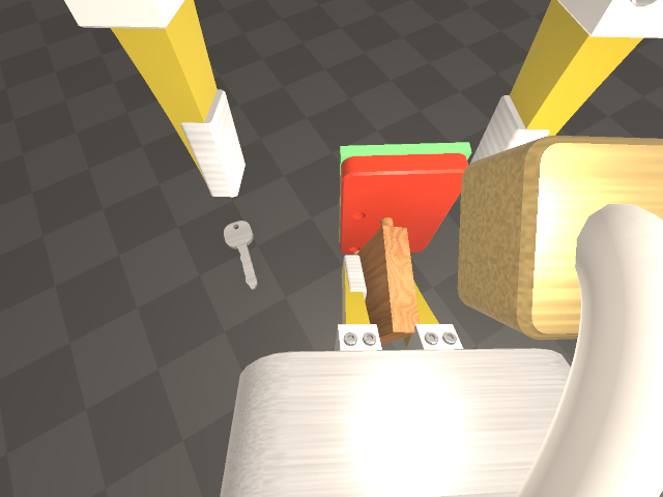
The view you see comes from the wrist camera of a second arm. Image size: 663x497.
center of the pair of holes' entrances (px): (356, 234)
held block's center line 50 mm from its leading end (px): (377, 320)
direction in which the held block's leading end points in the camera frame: [-0.02, -0.92, 0.40]
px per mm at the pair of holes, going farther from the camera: 0.7
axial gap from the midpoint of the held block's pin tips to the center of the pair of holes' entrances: 2 mm
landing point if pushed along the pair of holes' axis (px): (370, 234)
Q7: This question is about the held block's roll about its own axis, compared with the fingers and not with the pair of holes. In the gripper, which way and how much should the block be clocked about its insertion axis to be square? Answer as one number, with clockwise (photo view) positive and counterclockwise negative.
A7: -10°
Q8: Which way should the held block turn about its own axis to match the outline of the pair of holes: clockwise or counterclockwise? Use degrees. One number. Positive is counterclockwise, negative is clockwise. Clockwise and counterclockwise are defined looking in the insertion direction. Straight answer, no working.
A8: 17
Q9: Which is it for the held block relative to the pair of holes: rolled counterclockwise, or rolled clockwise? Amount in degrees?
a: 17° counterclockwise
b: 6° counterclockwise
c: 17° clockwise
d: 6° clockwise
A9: c
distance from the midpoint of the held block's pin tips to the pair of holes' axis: 8 mm
